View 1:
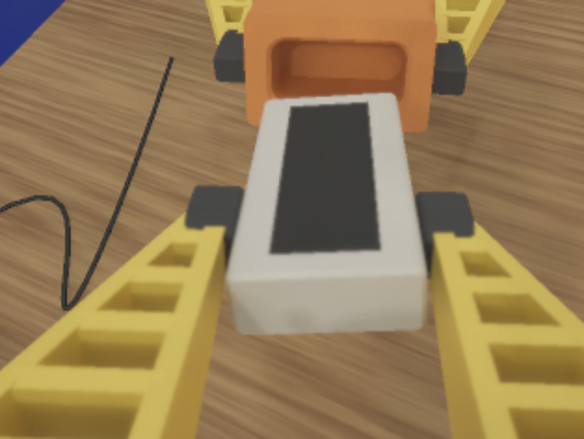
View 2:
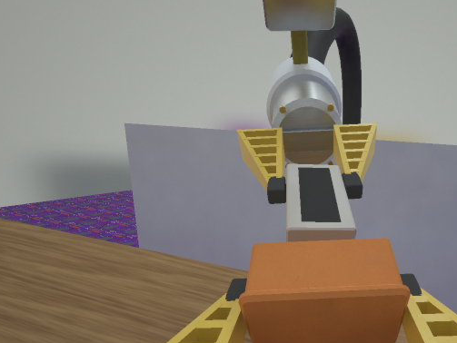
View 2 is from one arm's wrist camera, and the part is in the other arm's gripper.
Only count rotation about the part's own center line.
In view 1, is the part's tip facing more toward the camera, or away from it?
Away
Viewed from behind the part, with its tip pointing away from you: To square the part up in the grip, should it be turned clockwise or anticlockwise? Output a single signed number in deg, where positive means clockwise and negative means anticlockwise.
+5.3
